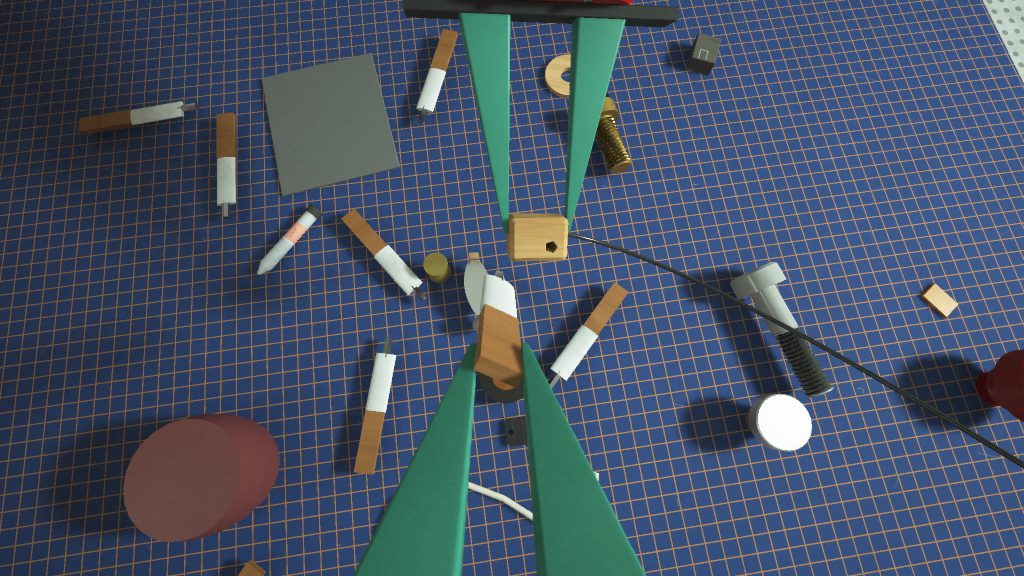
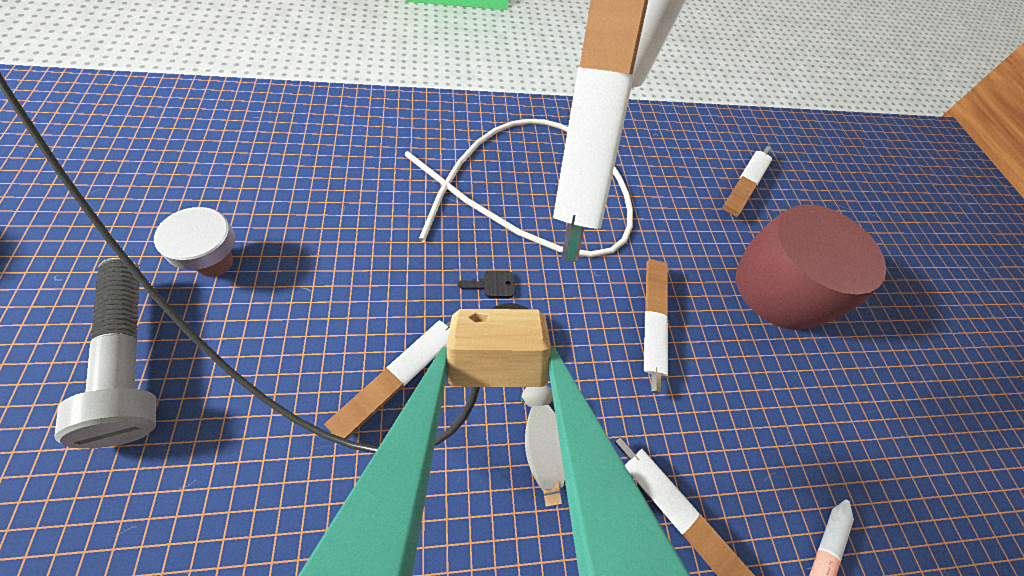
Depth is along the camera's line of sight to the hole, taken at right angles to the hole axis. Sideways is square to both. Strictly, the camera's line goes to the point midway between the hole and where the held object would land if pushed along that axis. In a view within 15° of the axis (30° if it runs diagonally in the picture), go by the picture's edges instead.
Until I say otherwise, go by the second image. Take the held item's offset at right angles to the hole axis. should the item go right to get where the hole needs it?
no
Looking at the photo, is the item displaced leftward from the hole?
No
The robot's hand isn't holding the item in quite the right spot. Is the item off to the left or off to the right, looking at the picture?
It's off to the right.
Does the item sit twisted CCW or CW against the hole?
It sits twisted 26° CW.
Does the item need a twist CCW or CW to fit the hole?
It needs a 26° twist CCW.
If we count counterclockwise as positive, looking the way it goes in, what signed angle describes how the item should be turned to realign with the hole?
26°
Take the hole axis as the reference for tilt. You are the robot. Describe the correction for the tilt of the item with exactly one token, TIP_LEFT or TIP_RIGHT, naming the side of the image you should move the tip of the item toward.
TIP_RIGHT
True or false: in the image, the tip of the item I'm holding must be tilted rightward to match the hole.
True
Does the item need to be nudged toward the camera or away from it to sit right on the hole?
Toward it
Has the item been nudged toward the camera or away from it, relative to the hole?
Away from it
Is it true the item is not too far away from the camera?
No
